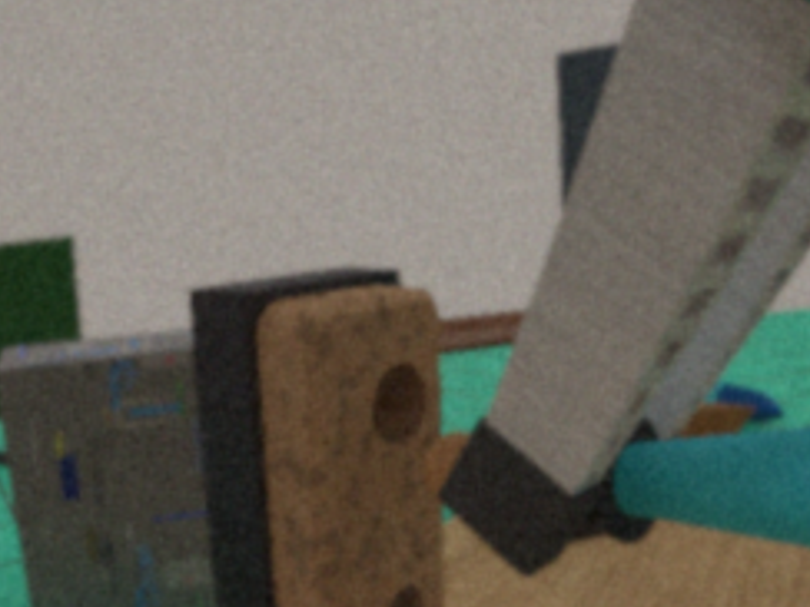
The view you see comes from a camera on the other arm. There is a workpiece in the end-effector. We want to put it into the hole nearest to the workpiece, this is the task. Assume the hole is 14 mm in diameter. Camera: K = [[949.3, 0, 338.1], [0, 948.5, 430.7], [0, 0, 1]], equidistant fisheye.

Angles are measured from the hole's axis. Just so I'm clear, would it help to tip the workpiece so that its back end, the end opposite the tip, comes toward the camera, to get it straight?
No
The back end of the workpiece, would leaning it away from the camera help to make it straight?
Yes
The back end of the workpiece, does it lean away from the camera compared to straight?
No
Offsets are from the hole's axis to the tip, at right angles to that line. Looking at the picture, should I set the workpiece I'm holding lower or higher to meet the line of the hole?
higher
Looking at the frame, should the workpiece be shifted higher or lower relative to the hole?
Higher
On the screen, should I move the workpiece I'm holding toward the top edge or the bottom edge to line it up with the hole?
top
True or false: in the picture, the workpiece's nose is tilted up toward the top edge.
False
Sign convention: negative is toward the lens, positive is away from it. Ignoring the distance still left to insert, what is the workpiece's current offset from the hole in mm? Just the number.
3.4
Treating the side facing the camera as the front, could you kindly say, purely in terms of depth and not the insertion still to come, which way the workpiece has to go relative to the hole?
Toward the front
